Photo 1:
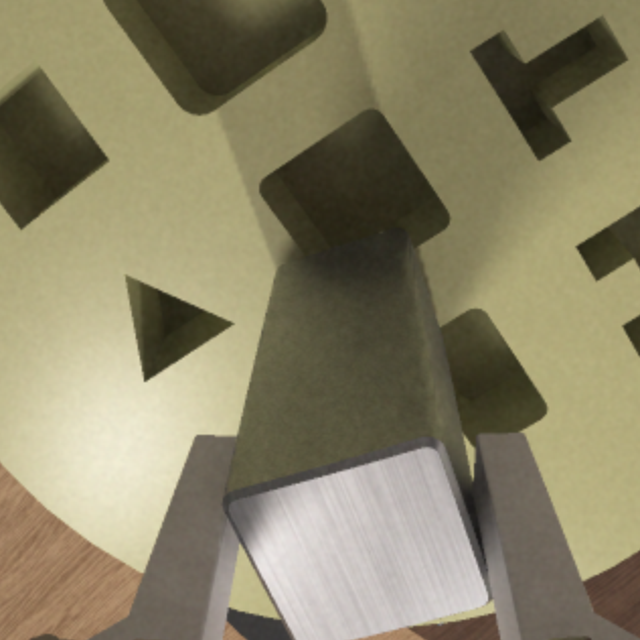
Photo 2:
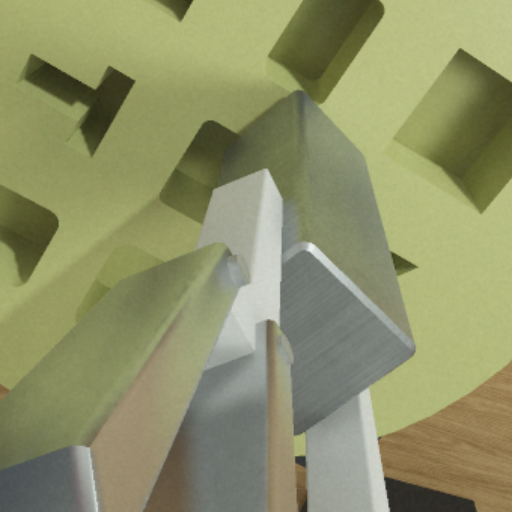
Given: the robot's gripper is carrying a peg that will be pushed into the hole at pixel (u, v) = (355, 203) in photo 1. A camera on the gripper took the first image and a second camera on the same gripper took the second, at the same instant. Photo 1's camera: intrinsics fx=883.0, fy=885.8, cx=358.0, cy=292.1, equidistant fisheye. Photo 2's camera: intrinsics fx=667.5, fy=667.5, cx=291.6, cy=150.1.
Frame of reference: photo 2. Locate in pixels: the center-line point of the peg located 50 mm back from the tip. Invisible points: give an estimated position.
(296, 220)
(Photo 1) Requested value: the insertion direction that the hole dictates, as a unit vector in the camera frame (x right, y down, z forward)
[0.00, -0.37, 0.93]
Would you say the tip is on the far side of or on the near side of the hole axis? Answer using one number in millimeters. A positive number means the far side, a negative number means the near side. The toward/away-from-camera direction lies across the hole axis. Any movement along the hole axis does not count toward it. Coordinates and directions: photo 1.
28
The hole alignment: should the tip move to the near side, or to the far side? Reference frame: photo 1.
Near side
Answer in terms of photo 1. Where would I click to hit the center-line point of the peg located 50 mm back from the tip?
(361, 393)
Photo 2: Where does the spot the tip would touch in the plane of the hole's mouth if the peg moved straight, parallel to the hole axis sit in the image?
(295, 153)
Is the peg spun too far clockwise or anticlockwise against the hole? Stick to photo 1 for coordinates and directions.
clockwise
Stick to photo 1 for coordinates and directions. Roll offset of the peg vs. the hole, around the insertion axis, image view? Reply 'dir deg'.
cw 15.3
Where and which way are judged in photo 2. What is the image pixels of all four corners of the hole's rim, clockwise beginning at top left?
(207, 116), (298, 170), (244, 247), (155, 199)
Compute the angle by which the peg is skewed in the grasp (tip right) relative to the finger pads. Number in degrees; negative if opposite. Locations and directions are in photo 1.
0.0
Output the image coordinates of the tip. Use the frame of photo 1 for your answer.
(360, 306)
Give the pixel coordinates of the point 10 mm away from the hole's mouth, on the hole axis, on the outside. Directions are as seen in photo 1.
(355, 214)
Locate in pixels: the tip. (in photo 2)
(295, 155)
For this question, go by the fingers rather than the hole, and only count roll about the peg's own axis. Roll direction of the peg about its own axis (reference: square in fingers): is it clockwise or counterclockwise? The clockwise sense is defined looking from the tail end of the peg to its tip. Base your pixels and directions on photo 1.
Counterclockwise
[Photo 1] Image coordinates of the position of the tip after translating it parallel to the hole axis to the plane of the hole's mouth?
(360, 302)
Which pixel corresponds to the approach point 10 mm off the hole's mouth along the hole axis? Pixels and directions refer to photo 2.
(224, 196)
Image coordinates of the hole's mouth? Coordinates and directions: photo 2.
(226, 184)
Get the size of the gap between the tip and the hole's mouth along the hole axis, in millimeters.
2 mm
